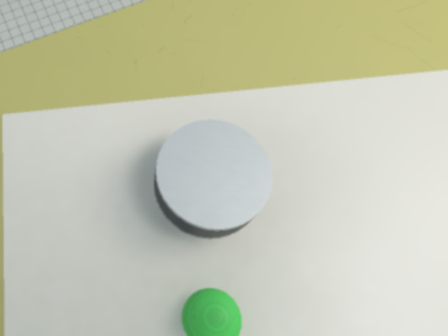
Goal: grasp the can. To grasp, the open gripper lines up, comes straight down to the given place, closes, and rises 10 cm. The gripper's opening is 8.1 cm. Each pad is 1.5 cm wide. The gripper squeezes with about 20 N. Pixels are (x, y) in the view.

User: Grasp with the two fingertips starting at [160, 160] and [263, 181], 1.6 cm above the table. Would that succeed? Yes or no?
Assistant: No
